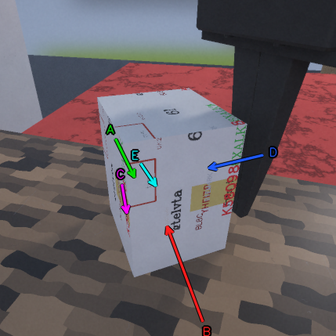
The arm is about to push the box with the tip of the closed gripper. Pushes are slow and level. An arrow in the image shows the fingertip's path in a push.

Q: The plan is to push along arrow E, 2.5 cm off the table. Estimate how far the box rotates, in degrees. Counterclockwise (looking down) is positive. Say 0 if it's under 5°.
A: 0
